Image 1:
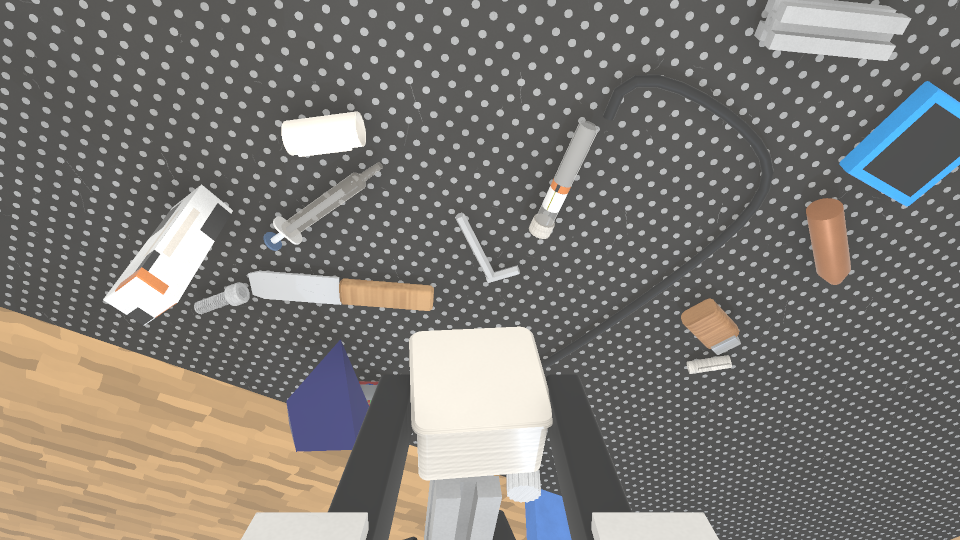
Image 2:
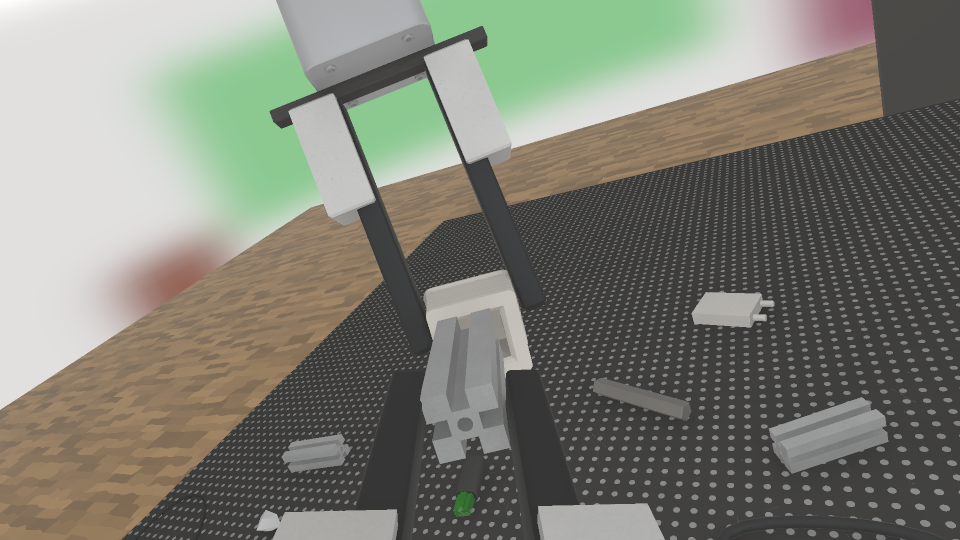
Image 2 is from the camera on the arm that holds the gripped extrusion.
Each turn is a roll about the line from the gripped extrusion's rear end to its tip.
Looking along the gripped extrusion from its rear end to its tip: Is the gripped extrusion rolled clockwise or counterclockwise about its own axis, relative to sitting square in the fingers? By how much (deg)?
15° counterclockwise
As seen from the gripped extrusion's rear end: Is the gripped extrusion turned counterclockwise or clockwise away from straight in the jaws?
counterclockwise
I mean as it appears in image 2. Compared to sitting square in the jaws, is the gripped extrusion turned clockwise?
no
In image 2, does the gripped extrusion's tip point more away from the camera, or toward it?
away
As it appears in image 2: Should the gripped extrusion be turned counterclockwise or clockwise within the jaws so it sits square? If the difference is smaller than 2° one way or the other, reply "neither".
clockwise
